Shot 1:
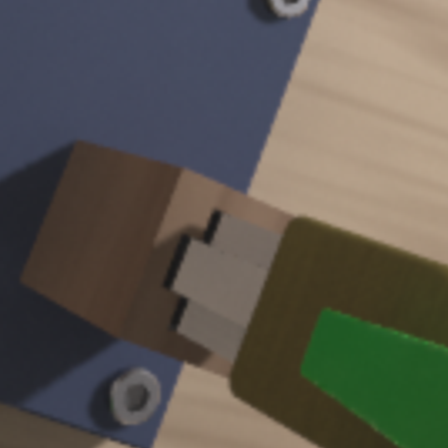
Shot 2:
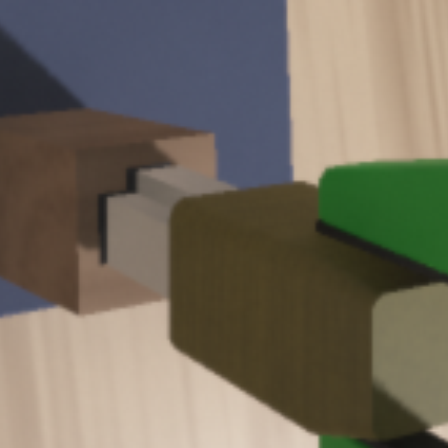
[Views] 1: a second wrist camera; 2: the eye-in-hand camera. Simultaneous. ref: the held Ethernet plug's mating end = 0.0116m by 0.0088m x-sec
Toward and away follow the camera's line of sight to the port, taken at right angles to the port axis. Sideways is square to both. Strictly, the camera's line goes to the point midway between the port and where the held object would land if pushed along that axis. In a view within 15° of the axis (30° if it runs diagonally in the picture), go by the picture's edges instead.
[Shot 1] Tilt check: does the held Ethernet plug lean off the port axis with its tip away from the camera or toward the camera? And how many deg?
4 degrees toward
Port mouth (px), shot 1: [220, 279]
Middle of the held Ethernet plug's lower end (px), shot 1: [226, 281]
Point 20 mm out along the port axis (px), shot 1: [330, 324]
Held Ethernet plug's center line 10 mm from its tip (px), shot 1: [283, 308]
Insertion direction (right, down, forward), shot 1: [-0.44, 0.05, 0.90]
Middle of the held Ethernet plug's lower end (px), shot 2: [157, 222]
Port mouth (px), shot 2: [149, 221]
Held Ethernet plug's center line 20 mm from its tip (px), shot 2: [272, 277]
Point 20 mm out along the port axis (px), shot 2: [267, 260]
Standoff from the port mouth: 1.5 mm
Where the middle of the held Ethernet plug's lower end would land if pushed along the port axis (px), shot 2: [149, 220]
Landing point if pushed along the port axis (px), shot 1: [219, 278]
